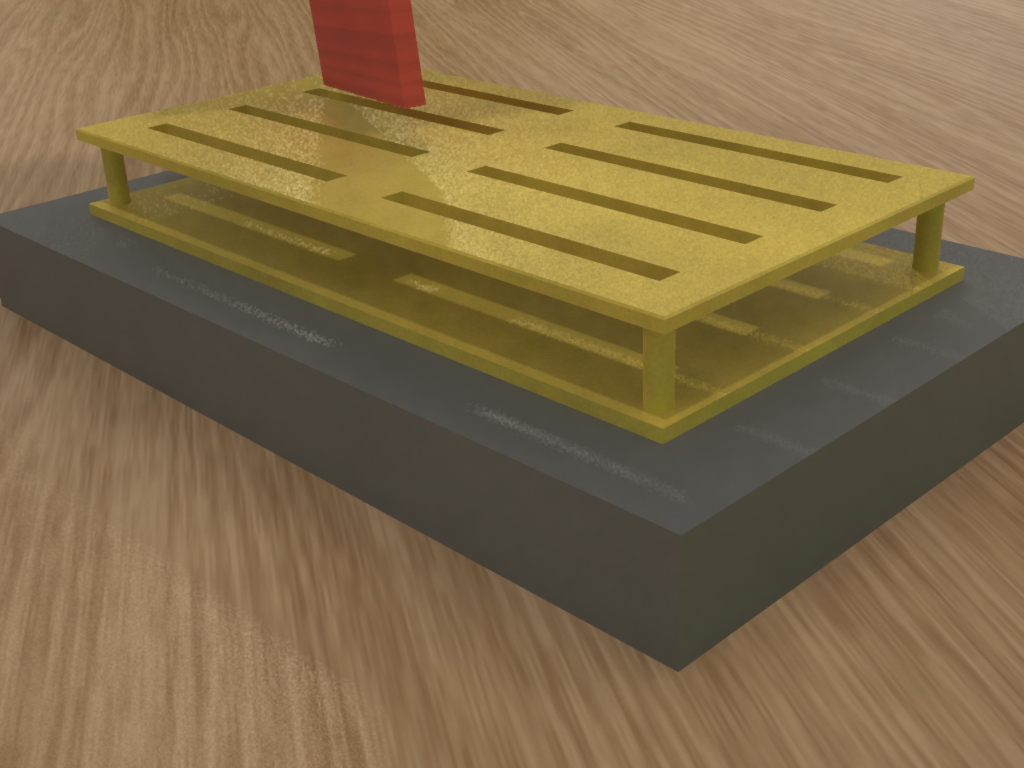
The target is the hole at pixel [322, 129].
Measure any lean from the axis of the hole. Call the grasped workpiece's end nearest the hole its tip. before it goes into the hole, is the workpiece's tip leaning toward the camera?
yes
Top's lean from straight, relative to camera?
6° away from the camera.
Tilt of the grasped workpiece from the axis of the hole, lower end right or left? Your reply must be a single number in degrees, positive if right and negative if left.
+4
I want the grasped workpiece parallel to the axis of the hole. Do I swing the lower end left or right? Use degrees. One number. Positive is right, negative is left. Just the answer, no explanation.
-4
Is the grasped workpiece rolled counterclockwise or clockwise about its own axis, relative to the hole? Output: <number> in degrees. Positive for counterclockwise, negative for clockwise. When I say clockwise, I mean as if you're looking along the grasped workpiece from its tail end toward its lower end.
-22
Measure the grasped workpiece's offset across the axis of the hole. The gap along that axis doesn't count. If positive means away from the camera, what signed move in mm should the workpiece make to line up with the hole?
-2 mm
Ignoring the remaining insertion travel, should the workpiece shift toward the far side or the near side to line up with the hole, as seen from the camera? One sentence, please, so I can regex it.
It should shift toward the near side.
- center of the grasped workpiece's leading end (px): [370, 94]
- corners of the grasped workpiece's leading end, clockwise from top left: [323, 85], [341, 82], [426, 105], [404, 108]
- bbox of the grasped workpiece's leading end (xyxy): [323, 82, 426, 108]
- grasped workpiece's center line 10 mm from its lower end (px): [362, 50]
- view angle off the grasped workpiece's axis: 83°
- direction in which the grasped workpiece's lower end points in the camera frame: [0.13, 0.93, 0.34]
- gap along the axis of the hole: 7 mm
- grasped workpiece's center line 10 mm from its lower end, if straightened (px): [366, 50]
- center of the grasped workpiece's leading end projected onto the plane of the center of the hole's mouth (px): [372, 123]
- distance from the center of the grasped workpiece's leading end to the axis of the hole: 12 mm
